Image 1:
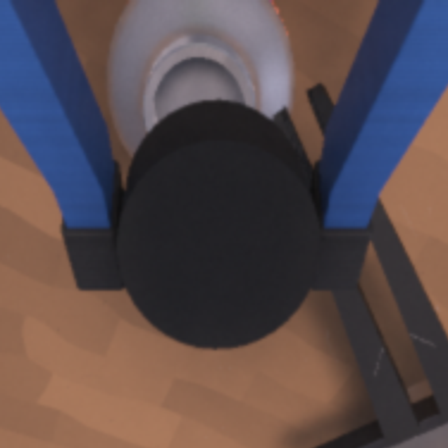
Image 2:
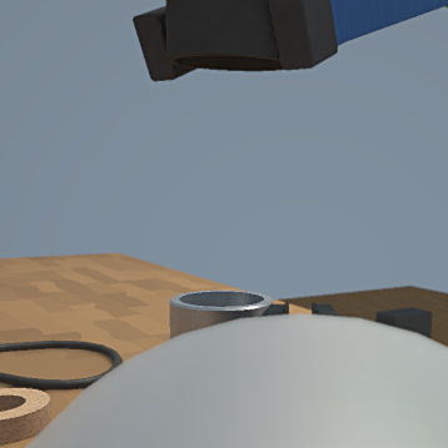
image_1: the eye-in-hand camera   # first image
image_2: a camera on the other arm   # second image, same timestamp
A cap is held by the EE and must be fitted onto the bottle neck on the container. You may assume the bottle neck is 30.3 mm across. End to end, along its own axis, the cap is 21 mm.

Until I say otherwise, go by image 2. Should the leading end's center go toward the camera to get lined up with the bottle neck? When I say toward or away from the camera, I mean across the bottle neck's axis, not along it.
no

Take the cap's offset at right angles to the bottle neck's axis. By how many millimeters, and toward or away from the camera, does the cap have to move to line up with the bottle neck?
2.8 mm away from the camera.

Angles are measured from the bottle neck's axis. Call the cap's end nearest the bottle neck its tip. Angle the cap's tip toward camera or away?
toward

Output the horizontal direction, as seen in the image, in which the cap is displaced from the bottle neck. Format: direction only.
right
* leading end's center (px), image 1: [215, 208]
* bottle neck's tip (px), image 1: [199, 116]
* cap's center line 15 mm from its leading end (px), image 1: [218, 242]
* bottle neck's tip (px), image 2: [221, 298]
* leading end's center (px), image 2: [233, 63]
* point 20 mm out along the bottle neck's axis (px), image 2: [221, 230]
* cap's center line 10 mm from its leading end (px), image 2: [233, 24]
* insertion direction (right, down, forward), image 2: [-0.02, 0.98, 0.18]
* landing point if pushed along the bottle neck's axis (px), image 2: [233, 300]
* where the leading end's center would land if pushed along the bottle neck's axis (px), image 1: [215, 117]

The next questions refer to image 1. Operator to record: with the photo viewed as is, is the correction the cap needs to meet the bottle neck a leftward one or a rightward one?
Leftward

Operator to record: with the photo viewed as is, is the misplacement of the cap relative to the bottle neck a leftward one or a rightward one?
Rightward
